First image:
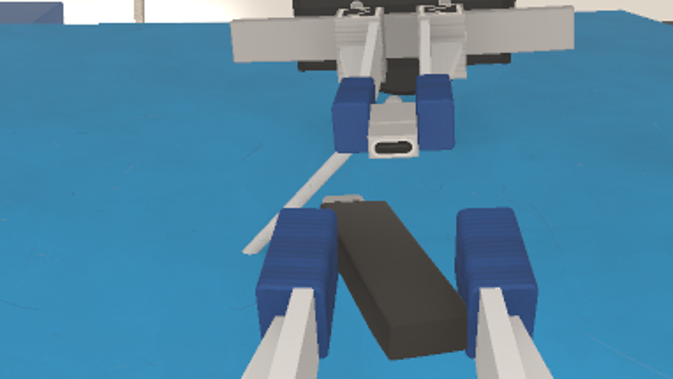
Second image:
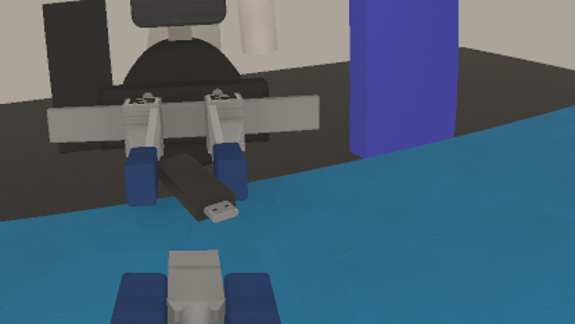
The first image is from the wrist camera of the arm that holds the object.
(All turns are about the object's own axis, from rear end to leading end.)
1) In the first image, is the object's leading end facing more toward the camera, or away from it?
Away

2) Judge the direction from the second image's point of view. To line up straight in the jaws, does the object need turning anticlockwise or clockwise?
Clockwise

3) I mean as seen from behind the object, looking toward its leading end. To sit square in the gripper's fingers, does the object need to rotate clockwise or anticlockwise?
Anticlockwise
